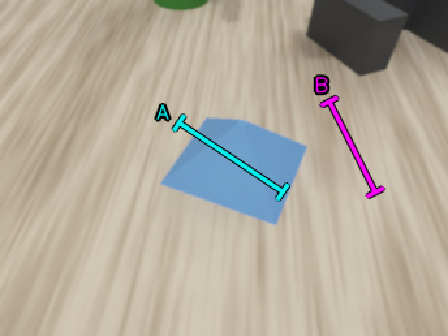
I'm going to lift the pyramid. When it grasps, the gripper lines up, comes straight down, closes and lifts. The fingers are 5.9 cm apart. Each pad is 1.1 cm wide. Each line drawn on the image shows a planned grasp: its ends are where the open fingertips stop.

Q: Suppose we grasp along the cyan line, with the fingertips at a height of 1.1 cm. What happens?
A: It slips out of the fingers as they lift.
